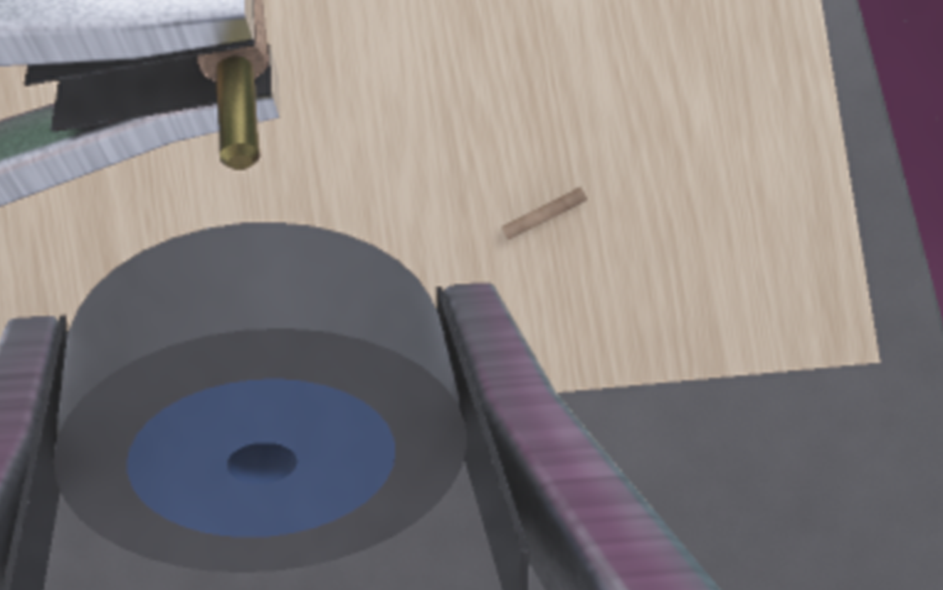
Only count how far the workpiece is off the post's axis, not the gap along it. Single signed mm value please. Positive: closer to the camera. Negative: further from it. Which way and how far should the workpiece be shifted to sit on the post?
-5.9
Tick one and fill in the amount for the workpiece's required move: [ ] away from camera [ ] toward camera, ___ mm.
Away from camera, 5.9 mm
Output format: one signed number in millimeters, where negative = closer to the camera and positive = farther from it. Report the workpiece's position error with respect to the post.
-5.9
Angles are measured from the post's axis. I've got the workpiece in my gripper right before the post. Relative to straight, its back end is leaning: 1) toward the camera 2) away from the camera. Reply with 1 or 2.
1
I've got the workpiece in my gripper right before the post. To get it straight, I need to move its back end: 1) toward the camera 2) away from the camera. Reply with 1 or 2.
2
